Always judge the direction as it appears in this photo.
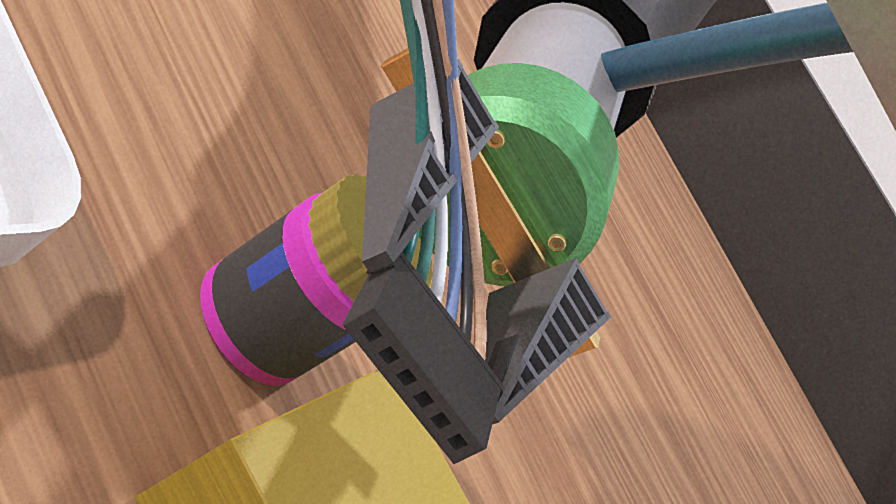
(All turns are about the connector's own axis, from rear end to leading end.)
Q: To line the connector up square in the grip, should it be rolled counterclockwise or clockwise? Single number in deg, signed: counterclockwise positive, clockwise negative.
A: -5
